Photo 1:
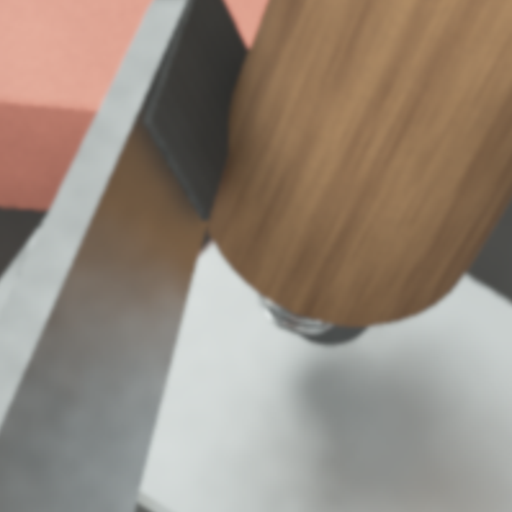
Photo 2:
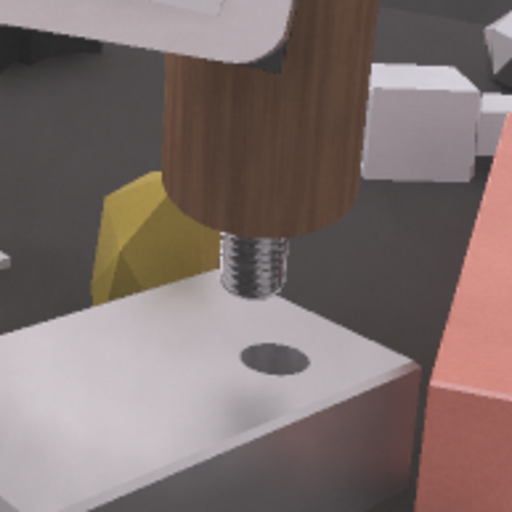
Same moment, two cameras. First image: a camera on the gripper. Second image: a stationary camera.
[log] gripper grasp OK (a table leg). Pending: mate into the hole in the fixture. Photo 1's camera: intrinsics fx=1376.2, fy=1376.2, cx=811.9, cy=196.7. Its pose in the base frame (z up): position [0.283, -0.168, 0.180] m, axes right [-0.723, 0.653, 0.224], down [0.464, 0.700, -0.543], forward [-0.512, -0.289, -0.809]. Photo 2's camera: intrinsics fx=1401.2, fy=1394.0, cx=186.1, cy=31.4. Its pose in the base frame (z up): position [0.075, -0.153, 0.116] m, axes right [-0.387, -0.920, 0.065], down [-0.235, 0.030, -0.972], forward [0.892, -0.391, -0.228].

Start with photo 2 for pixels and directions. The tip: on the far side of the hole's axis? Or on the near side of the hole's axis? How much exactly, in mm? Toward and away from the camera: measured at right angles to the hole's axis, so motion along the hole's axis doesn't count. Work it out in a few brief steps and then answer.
Photo 2: tip at (252, 280), hole at (274, 359)
Photo 1: tip at (301, 298), hole at (332, 307)
Let g be the gap along the axis, d the offset away from photo 2's camera, and s the offset to the right in photo 2
s ≈ -4.3 mm
In photo 2 it looks 11.1 mm out along the axis: 0.9 g + 0.44 d = 11.1
In photo 1 it looks -3.2 mm across the axis (right is positive): -1.0 d + 0.04 s = -3.2
Solving: g = 10.9 mm, d = 3.0 mm
Answer: far side, 3.0 mm
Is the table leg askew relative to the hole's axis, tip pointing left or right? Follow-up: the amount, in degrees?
0 degrees
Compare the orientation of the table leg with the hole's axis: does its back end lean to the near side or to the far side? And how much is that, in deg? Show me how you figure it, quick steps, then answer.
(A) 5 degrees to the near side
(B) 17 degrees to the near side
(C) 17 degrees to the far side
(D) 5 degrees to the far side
If it were straight, the table leg would be seen about 67° from end-on
It's seen about 50° from end-on
Its back end leans 67 - 50 = 17° to the near side, so its tip points to the far side
Answer: B
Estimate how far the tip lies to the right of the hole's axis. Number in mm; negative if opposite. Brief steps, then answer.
Tip at (252, 280), hole at (274, 359)
Gap along the axis ≈ 10.8 mm
Pushed straight in, it lands at (246, 347)
Its miss has a component of 28.9 px left
Scale that way ≈ 6.66 px/mm
Offset = 28.9 / 6.66 = 4.3 mm
Answer: -4.3
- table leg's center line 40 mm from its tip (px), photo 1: (402, 91)
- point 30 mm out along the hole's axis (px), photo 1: (316, 172)
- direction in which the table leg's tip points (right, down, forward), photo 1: [-0.49, 0.54, 0.68]
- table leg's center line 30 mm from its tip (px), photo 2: (264, 115)
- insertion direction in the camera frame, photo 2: [-0.07, 0.97, 0.23]
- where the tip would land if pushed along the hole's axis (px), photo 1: (307, 342)
